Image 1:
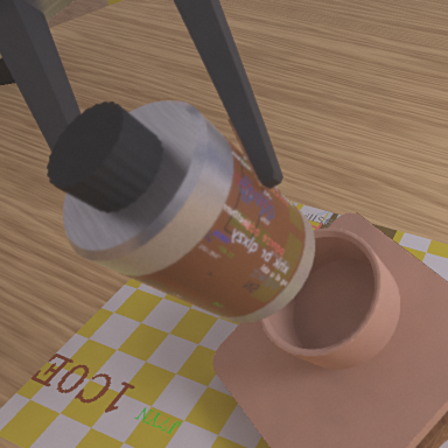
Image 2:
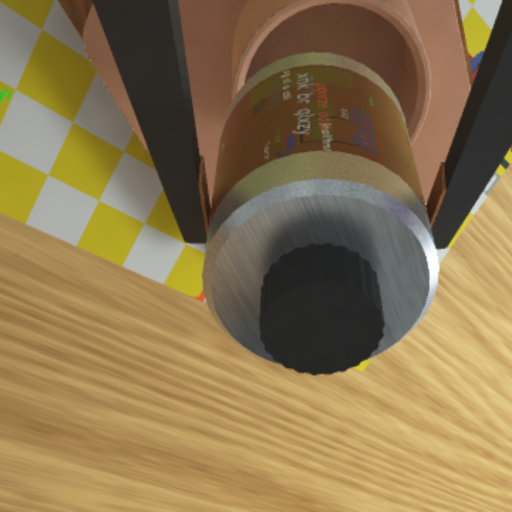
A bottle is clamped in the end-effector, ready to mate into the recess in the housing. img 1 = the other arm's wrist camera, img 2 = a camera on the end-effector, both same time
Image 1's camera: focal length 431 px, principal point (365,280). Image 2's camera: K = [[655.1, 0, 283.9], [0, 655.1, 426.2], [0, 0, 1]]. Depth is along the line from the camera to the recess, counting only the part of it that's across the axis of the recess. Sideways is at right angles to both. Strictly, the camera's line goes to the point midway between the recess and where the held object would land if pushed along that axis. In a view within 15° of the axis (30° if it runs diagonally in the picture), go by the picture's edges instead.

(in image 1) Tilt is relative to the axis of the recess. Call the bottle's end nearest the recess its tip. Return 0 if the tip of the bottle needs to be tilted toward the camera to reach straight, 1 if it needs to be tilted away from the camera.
1
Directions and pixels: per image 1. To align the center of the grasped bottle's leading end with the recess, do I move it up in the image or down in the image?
up
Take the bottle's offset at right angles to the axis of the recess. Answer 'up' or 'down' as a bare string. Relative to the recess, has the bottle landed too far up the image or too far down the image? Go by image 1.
down
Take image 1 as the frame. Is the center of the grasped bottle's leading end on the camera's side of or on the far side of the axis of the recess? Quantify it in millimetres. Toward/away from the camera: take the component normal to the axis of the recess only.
far side, 7.1 mm
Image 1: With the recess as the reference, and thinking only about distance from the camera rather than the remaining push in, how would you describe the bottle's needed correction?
Closer to the camera
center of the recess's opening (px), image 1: (316,288)
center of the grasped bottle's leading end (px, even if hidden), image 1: (260,261)
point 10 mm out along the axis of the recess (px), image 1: (306,281)
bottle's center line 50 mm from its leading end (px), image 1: (158,193)
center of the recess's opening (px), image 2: (331,103)
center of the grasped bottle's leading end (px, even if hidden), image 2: (313,148)
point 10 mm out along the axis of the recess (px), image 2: (333,120)
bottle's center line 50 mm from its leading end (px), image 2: (318,262)
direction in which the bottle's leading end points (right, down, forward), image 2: [0.00, -0.77, 0.63]
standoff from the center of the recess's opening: 32.4 mm
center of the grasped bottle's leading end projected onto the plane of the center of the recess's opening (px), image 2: (306,91)
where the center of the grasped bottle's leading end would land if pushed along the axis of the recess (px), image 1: (299,289)
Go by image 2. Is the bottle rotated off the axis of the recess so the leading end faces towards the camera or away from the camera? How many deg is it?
away, 2°
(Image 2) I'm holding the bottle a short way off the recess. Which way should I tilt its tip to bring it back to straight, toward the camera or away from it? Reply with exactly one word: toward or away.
toward
